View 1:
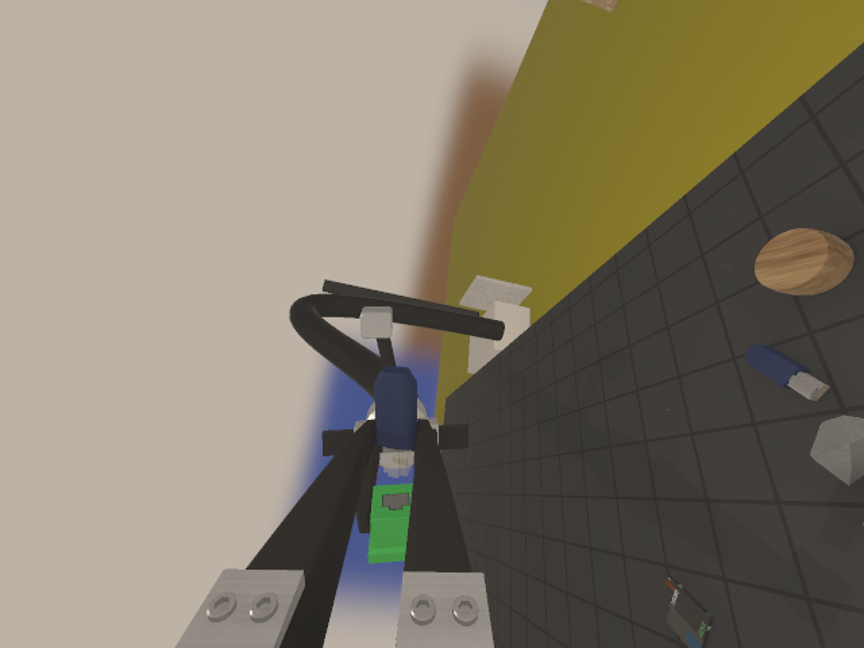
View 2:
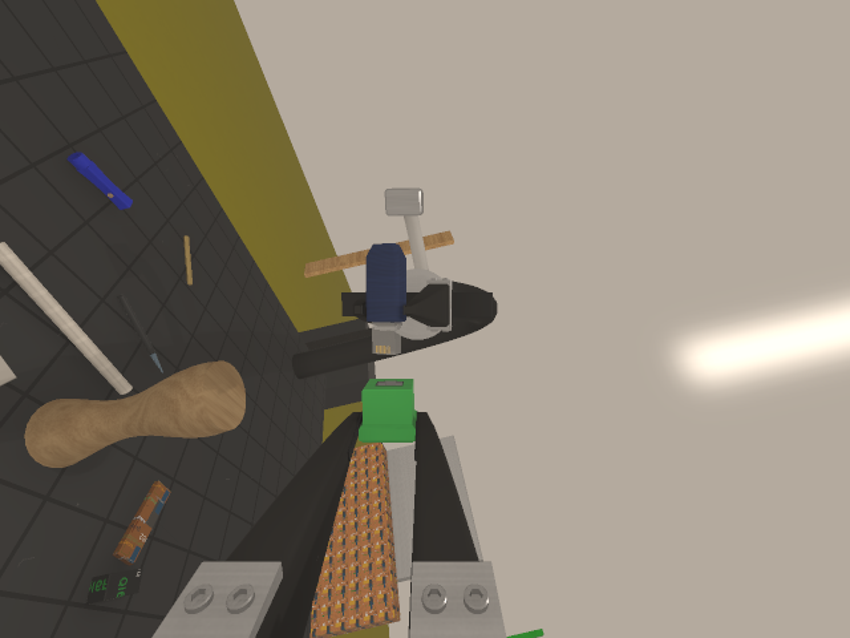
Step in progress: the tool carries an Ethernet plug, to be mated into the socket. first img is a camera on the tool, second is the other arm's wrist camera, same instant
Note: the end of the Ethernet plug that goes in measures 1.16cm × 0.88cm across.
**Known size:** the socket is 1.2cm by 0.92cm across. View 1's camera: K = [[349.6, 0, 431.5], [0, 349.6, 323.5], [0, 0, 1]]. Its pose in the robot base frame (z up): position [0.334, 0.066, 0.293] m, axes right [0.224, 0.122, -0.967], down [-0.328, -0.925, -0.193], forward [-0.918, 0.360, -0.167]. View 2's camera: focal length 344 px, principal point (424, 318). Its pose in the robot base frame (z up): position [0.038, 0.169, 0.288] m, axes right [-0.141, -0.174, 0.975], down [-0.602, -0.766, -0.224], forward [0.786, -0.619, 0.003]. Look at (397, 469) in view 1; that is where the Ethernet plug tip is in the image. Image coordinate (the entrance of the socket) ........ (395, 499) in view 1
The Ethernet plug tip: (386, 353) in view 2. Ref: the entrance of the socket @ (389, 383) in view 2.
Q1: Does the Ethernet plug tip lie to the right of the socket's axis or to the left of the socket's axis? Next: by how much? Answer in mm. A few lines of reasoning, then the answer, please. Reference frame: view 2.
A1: Tip at (386, 353), socket at (389, 383)
Gap along the axis ≈ 14.9 mm
Pushed straight in, it lands at (386, 384)
Its miss has a component of 2.8 px left
Scale that way ≈ 2.12 px/mm
Offset = 2.8 / 2.12 = 1.3 mm
Answer: Left, 1.3 mm

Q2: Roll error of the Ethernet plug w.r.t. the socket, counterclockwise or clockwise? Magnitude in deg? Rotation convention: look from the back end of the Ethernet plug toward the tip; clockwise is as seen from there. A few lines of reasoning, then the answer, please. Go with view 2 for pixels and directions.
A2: Across its tip, its midline runs from (375, 352) to (397, 354)
Matched to the socket, that would run from (374, 353) to (399, 353)
So it's rolled about 21° clockwise
Answer: Clockwise, 21°

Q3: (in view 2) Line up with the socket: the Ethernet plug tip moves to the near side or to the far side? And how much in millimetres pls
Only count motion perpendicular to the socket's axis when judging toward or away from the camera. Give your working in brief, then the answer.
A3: View 2: tip at (386, 353), socket at (389, 383)
View 1: tip at (397, 469), socket at (395, 499)
Let g be the gap along the axis, d the offset away from view 2's camera, and s the offset to the right in view 2
s ≈ -1.3 mm
In view 2 it looks 14.0 mm out along the axis: 0.97 g + 0.24 d = 14.0
In view 1 it looks 12.5 mm out along the axis: 0.75 g - 0.66 d - 0.06 s = 12.5
Solving: g = 14.9 mm, d = -1.9 mm
Answer: Far side, 1.9 mm
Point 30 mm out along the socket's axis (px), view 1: (394, 444)
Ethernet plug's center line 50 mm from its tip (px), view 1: (395, 370)
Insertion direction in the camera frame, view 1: [-0.01, 0.97, 0.26]
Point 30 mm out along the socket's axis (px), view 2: (389, 320)
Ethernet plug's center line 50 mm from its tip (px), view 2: (385, 245)
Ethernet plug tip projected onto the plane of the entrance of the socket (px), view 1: (398, 496)
